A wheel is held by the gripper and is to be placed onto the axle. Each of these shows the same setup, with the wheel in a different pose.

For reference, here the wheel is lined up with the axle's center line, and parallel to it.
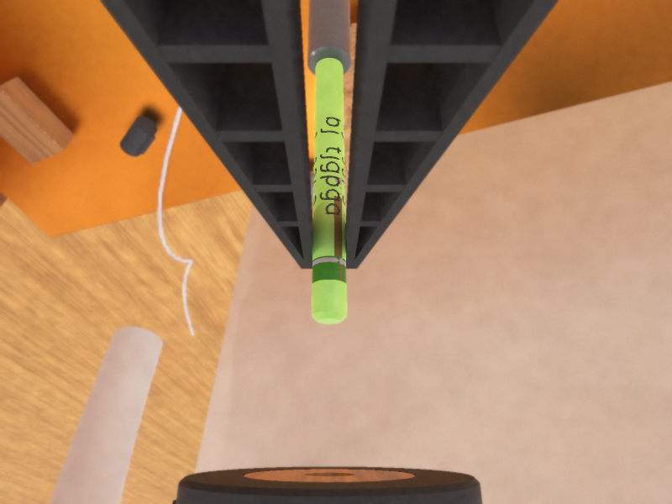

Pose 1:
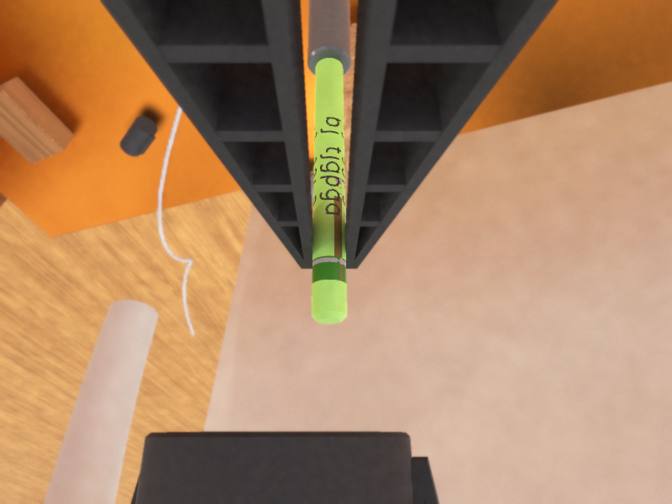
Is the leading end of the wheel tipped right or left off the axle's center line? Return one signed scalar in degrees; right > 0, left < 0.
-0.1
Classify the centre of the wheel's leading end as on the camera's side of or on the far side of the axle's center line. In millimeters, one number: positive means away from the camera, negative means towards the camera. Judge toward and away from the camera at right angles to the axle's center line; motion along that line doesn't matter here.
+9.1
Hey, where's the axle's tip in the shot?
[329, 321]
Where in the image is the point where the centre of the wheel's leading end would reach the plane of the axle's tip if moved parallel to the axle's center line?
[285, 330]
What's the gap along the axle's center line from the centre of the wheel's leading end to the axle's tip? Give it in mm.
20.7 mm

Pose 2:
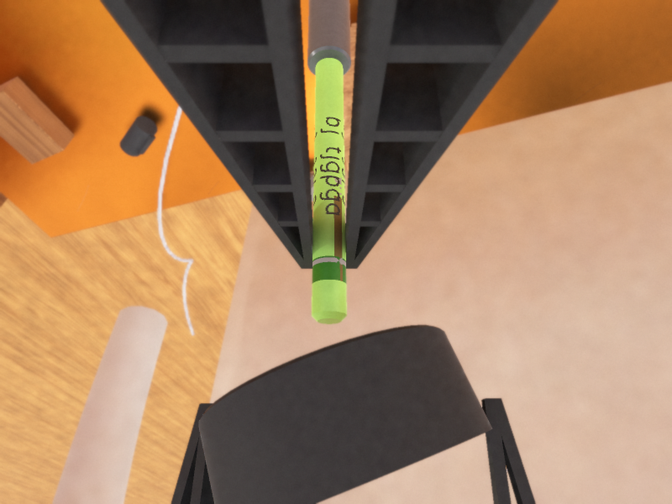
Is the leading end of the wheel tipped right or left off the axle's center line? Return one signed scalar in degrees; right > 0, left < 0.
-19.7
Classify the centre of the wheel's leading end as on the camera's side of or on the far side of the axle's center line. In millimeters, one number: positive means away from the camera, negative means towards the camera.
+4.8
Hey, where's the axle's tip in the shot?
[329, 321]
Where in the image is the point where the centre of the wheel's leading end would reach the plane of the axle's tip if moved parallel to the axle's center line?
[326, 326]
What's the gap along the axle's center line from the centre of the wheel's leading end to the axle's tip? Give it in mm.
10.9 mm

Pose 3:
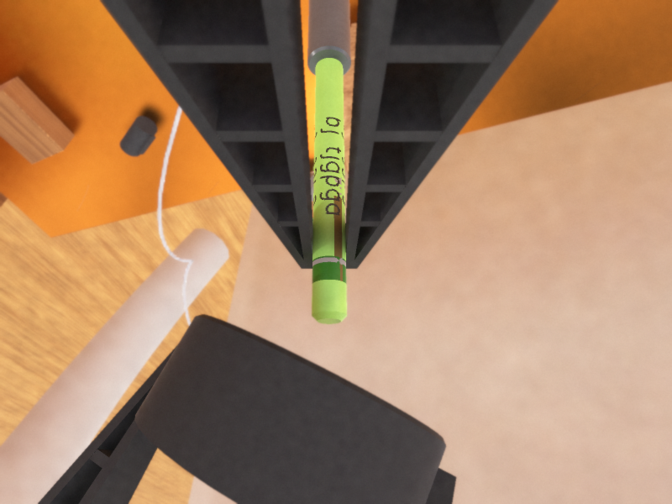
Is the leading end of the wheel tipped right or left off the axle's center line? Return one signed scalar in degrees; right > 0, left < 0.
+26.1
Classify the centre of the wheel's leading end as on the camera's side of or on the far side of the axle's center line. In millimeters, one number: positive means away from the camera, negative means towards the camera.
-1.1
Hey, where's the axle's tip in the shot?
[329, 321]
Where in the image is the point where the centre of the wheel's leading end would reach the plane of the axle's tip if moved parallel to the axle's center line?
[318, 319]
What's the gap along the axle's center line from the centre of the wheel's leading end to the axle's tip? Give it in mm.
11.1 mm
